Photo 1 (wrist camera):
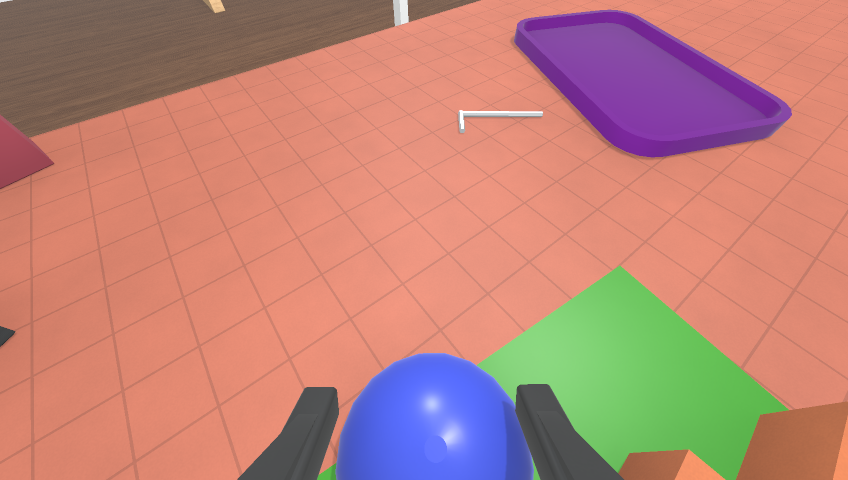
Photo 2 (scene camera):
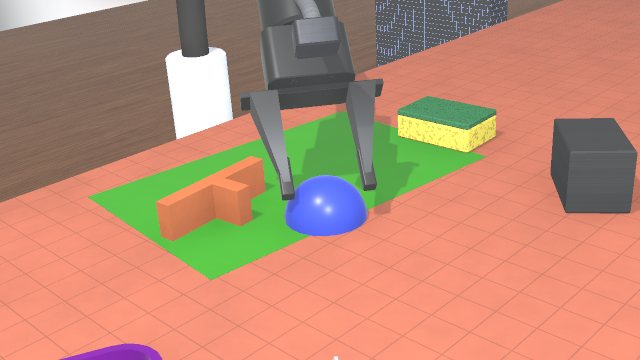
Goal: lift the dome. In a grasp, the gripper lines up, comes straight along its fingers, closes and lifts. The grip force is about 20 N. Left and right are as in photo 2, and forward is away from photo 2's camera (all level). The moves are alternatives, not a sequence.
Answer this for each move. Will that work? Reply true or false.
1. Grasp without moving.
false
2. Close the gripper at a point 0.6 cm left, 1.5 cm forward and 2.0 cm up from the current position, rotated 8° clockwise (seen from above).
false
